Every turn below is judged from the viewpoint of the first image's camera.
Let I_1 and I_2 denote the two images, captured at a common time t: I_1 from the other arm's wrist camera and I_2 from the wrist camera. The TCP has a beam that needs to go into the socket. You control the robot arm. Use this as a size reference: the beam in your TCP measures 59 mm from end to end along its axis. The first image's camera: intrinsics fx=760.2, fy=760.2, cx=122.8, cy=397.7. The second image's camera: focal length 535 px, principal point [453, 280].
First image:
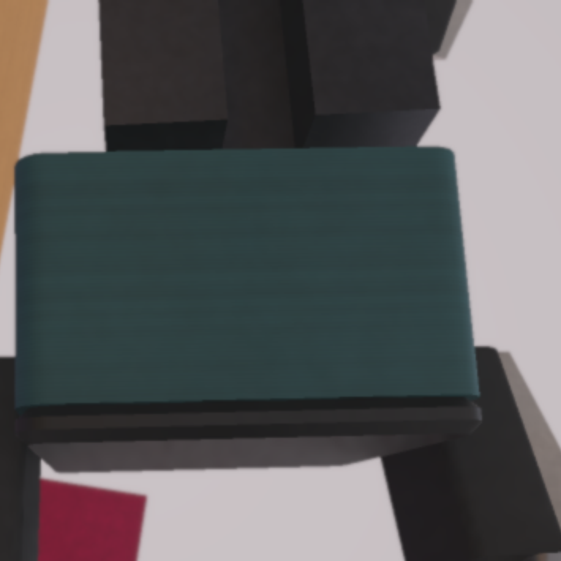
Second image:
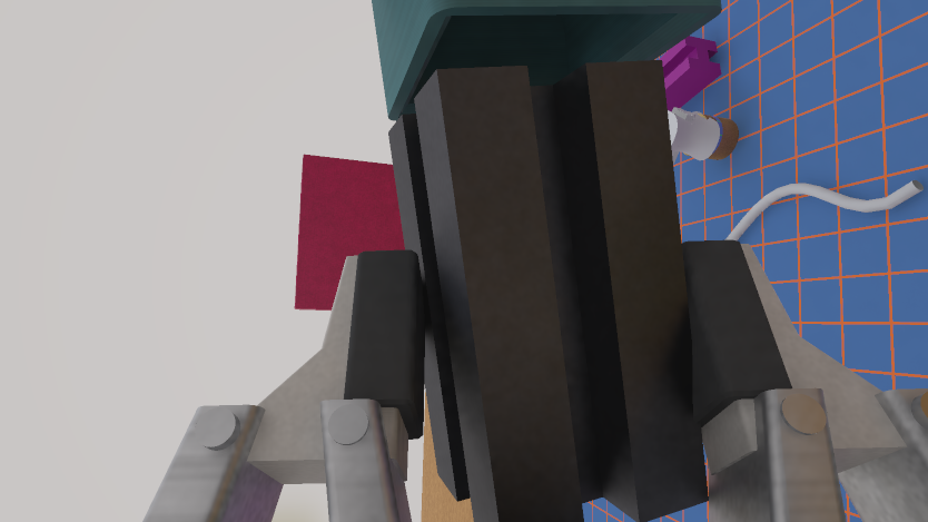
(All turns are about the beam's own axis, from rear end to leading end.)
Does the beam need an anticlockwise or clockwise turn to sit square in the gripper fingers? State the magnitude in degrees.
19° clockwise
